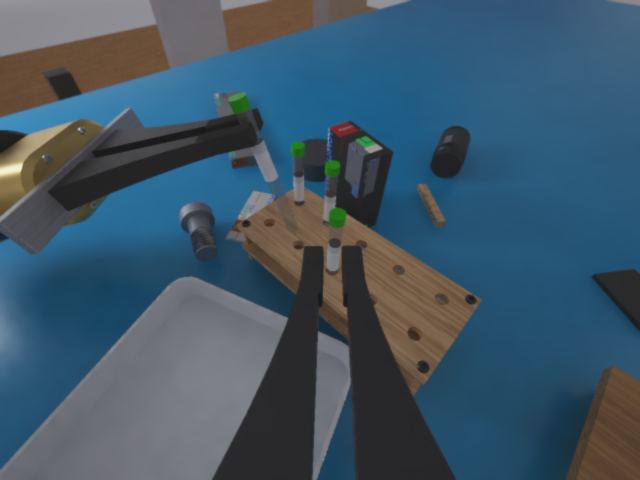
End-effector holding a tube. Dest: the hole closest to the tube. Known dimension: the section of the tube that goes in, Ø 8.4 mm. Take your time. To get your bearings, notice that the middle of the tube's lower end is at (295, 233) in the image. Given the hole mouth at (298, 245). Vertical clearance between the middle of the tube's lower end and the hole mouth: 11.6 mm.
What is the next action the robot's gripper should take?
Tilt the tube's top 16 deg to the right and 5 deg toward the viewer, pivoting on its tip. Shift the tube 2.1 mm to the right and 1.5 mm toward the viewer. Then push it straight in.
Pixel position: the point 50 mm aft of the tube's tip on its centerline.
(271, 178)
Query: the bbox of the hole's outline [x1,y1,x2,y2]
[292, 240, 304, 249]
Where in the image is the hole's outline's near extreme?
(298, 249)
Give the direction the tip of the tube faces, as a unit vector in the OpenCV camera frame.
[0.26, 0.69, 0.67]
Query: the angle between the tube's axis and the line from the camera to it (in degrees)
50 deg
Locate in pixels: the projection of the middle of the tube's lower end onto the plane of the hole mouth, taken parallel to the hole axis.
(295, 243)
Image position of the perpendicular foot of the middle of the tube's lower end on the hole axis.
(298, 234)
